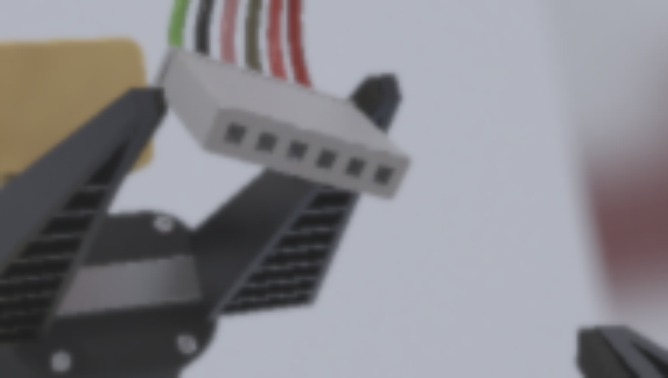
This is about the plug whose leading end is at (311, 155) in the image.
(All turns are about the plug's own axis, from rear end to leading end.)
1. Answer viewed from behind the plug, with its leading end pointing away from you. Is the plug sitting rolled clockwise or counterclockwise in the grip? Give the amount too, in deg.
19 degrees counterclockwise
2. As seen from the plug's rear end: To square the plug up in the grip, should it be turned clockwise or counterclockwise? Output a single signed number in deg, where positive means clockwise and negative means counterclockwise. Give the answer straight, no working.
+19
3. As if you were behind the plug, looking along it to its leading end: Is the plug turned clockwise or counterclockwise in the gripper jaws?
counterclockwise
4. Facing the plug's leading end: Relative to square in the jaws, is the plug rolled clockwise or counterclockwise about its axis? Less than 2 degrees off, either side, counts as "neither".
clockwise
